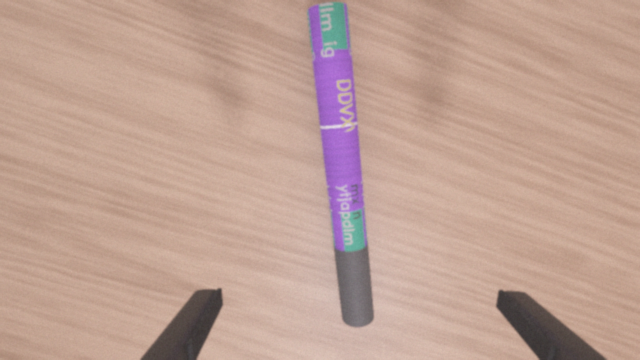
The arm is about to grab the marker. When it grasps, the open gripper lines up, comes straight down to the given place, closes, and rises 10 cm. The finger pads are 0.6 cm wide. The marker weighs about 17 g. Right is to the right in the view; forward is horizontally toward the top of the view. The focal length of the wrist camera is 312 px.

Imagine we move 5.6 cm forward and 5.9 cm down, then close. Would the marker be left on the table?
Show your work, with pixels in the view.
Open fingertips: [255, 96] and [439, 95]
Their height above the table: 0.5 cm
Way in: clear.
The fingers overlap it by 1.1 cm from their tips.
Width at the pads: 1.5 cm
Once gripped, the pads press on it head-on.
Weight: about 17 g
Center of mass: [344, 182], 3.7 cm horizontally from the middle of where it's gripped
The pads can hold that.
Answer: No.

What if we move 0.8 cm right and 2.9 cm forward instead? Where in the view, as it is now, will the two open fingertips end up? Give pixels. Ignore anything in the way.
[242, 198] and [542, 199]
